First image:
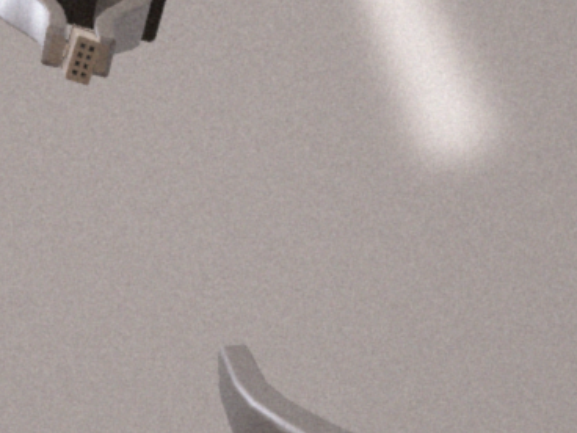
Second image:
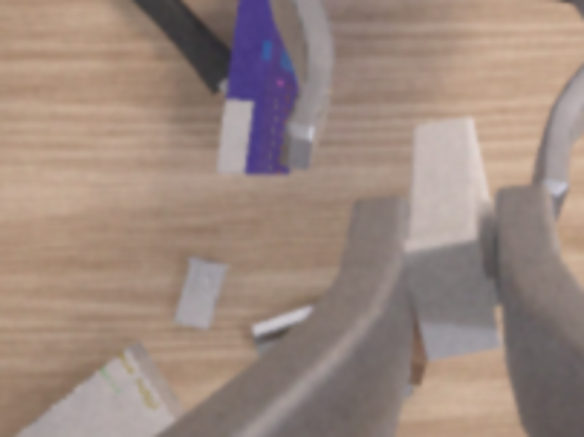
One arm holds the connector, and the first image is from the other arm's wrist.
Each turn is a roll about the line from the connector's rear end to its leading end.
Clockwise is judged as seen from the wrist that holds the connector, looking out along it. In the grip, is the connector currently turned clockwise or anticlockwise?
anticlockwise
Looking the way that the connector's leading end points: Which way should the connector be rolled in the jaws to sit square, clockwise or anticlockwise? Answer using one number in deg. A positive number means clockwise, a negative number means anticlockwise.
7
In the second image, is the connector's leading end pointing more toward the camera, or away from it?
away
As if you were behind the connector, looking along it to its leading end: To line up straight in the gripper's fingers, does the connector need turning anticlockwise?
no
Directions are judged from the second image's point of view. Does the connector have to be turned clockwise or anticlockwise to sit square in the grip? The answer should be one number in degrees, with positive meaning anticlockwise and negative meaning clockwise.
-7
